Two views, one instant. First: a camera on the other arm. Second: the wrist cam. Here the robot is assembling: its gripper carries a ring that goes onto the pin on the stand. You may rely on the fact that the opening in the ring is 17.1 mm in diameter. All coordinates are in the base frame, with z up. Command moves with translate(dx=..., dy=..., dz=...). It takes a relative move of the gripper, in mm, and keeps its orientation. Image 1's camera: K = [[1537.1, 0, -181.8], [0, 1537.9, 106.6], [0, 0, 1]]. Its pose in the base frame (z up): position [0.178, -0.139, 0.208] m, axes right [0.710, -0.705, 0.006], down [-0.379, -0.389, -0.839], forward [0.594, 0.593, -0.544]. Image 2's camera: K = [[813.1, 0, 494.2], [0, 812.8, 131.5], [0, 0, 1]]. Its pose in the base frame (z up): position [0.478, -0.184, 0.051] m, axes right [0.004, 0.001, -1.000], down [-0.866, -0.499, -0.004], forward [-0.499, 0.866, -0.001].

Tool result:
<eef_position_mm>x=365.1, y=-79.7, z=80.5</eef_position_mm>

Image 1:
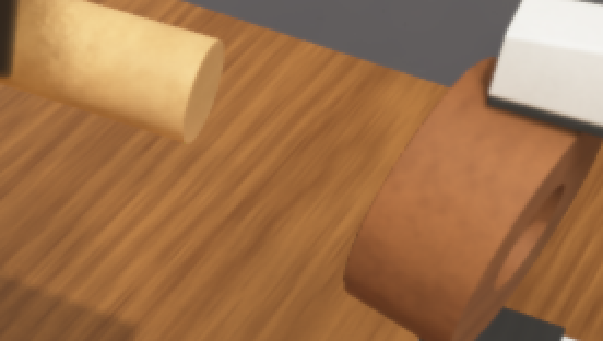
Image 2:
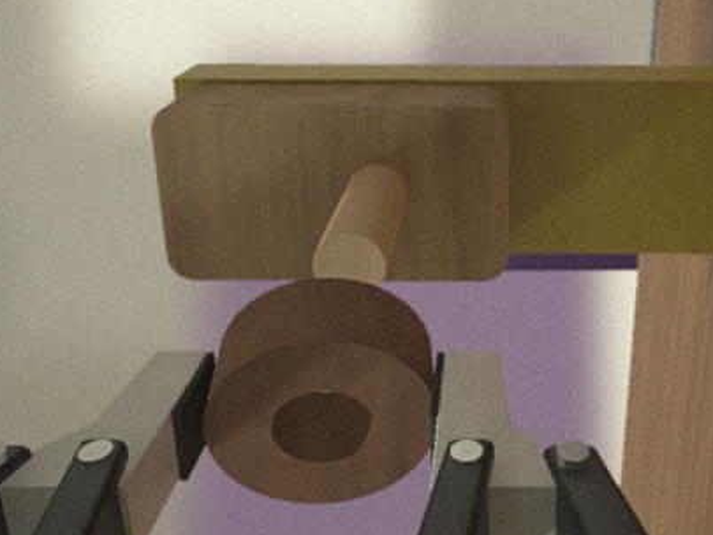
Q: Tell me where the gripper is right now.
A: x=365.1, y=-79.7, z=80.5
